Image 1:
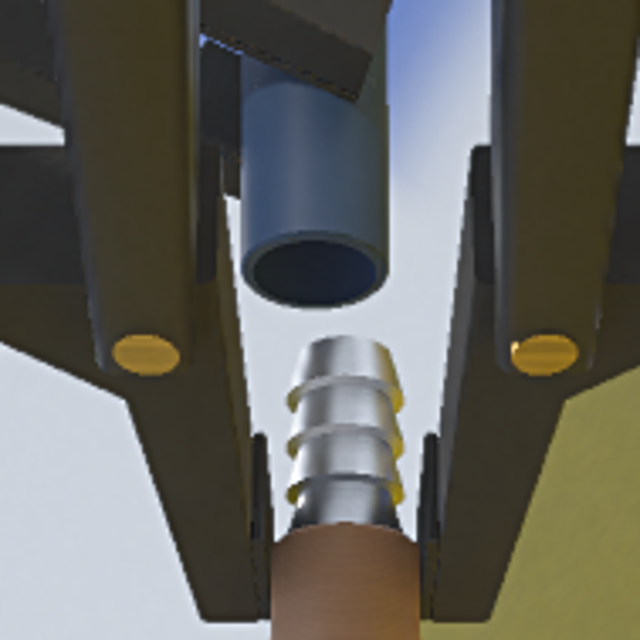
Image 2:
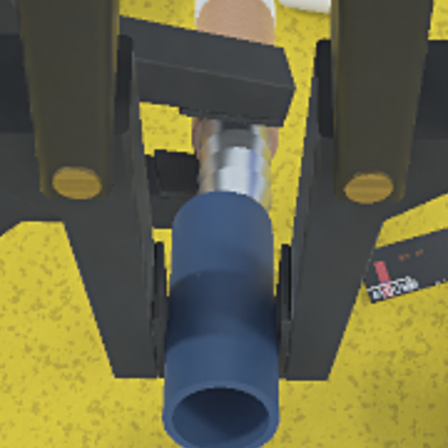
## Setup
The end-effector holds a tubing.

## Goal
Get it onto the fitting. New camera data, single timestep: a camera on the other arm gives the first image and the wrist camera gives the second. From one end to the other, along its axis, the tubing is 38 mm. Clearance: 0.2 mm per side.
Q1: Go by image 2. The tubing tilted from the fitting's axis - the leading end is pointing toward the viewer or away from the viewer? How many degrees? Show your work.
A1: Leading end at [222, 230]
30 mm back along its center line: [221, 375]
If it were straight, that would be at [221, 375]
The difference has a component of 0.0 px toward the viewer
At about 5.09 px/mm, that's 0.0 / 5.09 = 0.0 mm
Its back end leans asin(0.0 / 30) = 0° that way
Answer: 0 degrees
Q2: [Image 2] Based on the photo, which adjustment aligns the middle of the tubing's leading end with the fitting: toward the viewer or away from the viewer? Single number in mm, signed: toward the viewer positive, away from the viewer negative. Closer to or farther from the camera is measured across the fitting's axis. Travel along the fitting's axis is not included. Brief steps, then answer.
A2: Image 2: leading end at [222, 230], fitting at [235, 217]
Image 1: leading end at [314, 274], fitting at [345, 357]
Let g be the gap along the axis, d the offset away from image 2's camera, and s the offset to the right in image 2
s ≈ -2.0 mm
In image 2 it looks 1.9 mm out along the axis: 0.62 g + 0.78 d + 0.01 s = 1.9
In image 1 it looks 8.1 mm out along the axis: 0.9 g - 0.1 d - 0.43 s = 8.1
Solving: g = 7.6 mm, d = -3.6 mm
Answer: -3.6
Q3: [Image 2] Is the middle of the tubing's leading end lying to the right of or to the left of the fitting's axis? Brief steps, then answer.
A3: Leading end at [222, 230], fitting at [235, 217]
Gap along the axis ≈ 7.7 mm
Pushed straight on, it lands at [223, 198]
Its miss has a component of 12.5 px to the left
Scale that way ≈ 6.34 px/mm
Offset = 12.5 / 6.34 = 2.0 mm
Answer: left
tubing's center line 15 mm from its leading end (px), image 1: [315, 139]
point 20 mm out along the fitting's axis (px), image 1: [345, 179]
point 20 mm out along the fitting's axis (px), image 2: [235, 304]
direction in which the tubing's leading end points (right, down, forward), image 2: [0.00, -0.79, 0.61]
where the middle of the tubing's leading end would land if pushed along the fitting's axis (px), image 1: [314, 345]
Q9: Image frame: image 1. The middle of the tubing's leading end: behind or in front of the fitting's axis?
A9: in front
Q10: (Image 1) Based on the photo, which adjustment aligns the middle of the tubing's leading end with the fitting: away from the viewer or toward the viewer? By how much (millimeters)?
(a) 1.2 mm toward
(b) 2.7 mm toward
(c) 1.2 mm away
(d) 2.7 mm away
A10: d
